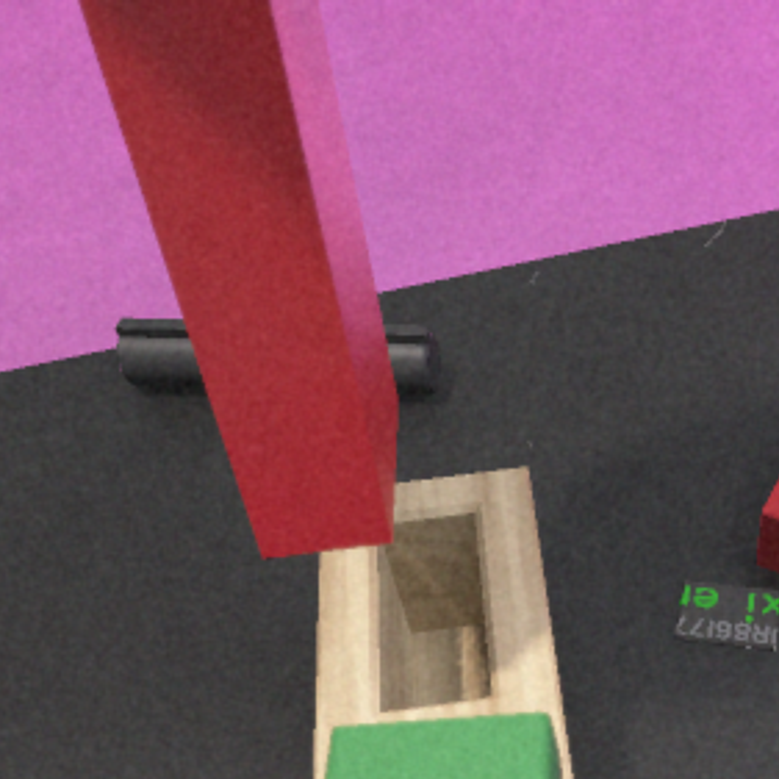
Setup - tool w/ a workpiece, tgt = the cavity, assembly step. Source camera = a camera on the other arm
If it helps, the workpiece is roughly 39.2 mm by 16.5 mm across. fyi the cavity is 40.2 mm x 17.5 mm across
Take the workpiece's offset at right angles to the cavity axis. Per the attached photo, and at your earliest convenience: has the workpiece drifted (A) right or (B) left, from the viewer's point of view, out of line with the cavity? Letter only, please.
B
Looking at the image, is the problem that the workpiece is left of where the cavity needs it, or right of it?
It's left of it.
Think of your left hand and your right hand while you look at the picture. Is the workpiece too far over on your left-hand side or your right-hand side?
It's too far over on the left-hand side.
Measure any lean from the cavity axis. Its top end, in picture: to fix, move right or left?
left
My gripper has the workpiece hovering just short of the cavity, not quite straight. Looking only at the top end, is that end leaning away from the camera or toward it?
Away from the camera.
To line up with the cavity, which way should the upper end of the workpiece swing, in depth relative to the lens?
Toward the lens
